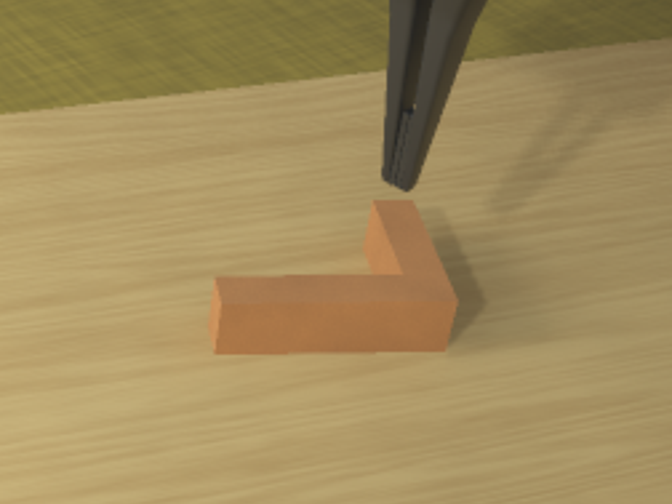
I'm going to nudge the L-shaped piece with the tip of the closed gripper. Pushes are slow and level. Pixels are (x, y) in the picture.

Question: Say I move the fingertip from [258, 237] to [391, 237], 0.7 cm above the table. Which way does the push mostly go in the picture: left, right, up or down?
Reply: right

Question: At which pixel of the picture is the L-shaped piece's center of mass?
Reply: [357, 294]

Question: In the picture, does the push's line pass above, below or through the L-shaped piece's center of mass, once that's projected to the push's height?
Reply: Above it

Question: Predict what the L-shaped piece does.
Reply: It slides, and turns clockwise by about 15° (seen from above).
